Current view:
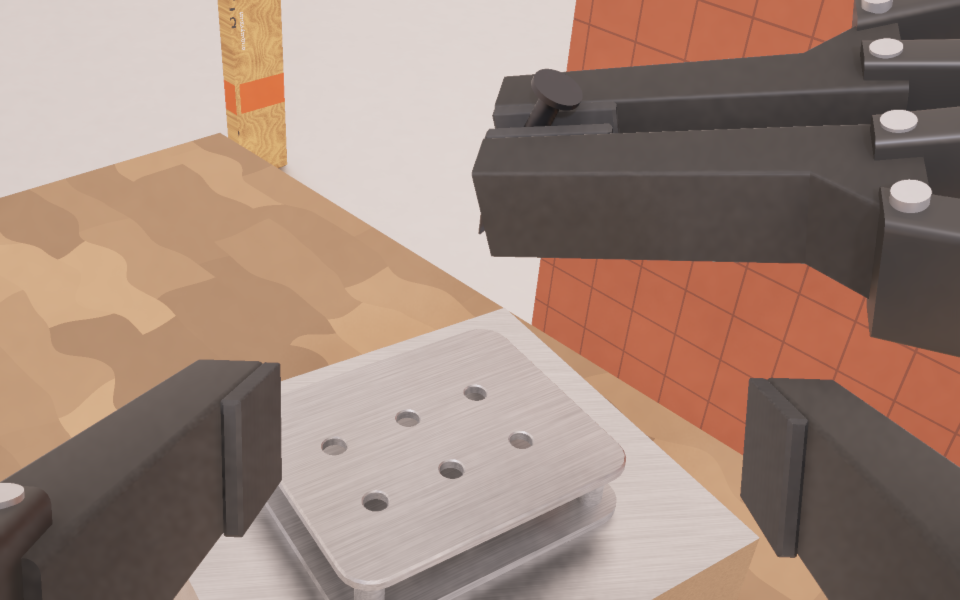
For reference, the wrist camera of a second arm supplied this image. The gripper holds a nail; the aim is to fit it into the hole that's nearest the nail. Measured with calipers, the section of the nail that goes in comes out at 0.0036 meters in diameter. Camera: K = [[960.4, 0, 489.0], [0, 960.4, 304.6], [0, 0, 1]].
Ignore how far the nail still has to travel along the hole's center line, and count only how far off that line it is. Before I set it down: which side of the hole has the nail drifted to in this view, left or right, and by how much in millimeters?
Left, 2 millimeters

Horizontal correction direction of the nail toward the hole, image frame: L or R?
R

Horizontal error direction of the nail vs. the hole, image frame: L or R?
L

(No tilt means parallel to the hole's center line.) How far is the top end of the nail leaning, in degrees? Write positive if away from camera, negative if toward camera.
-14°

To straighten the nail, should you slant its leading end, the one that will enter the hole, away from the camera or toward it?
toward

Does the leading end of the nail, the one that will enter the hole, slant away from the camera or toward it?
away

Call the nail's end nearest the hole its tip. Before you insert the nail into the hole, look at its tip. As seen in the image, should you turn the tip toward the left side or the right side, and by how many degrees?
The right side, 17 degrees

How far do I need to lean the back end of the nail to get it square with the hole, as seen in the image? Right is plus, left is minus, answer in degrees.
-17°
